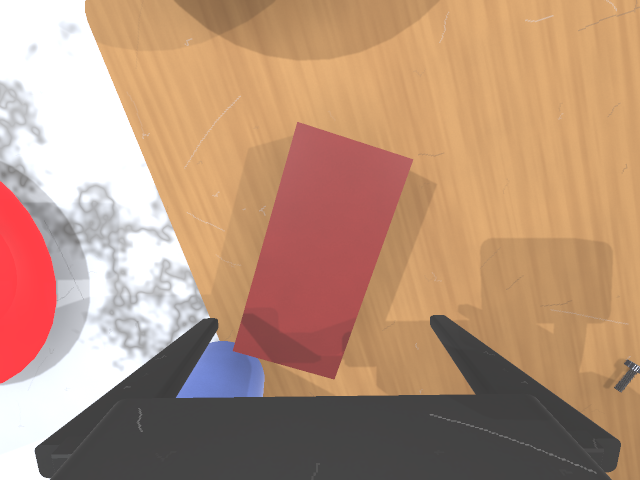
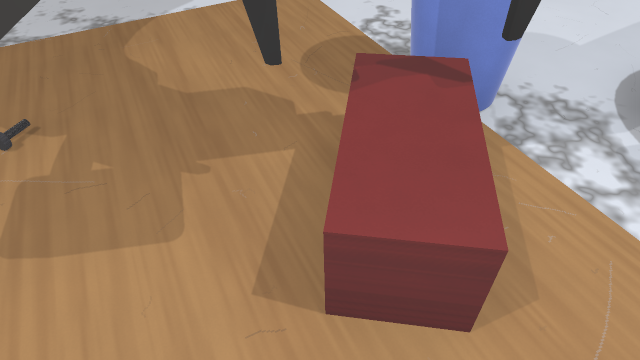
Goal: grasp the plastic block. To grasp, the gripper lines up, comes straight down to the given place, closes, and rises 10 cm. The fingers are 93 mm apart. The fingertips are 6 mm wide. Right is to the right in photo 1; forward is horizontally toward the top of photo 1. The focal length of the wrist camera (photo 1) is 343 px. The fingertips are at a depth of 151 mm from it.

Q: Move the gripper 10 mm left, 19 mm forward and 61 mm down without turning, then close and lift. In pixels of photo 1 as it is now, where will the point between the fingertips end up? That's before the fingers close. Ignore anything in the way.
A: (306, 247)

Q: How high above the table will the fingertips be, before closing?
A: 13 mm

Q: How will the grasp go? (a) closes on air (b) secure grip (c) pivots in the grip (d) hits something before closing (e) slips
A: b
